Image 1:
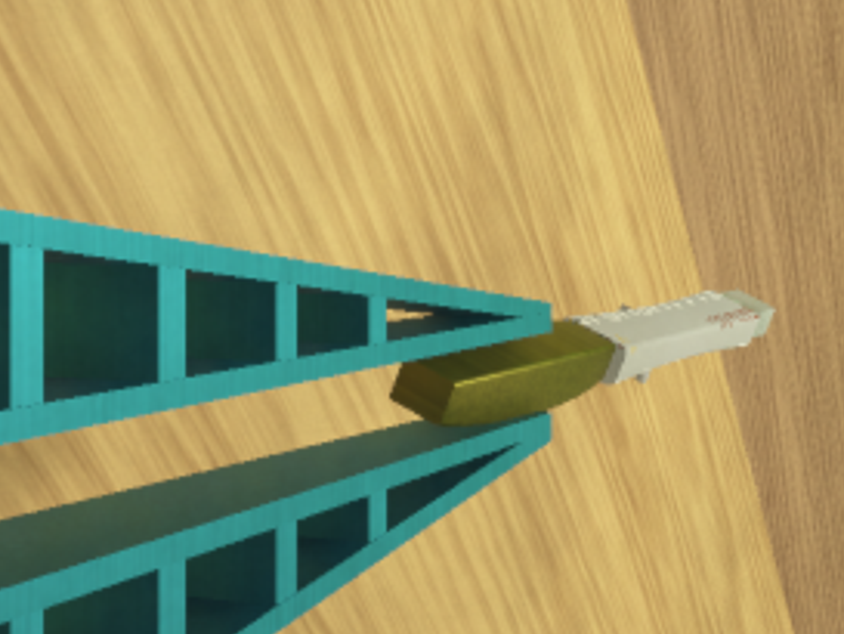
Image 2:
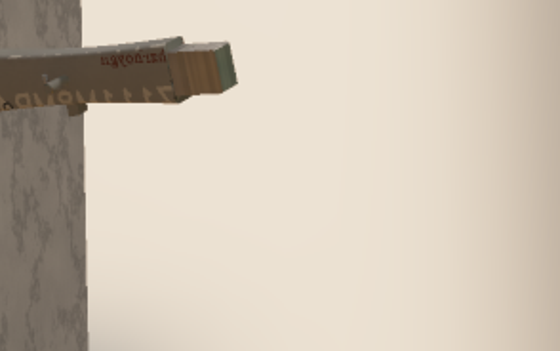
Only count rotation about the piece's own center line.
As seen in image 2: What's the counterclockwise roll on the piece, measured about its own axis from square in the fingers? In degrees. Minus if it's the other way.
24.0
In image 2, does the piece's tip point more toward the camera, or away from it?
Toward
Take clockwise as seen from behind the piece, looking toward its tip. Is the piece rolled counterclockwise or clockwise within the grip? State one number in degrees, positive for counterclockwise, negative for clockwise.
-24.0
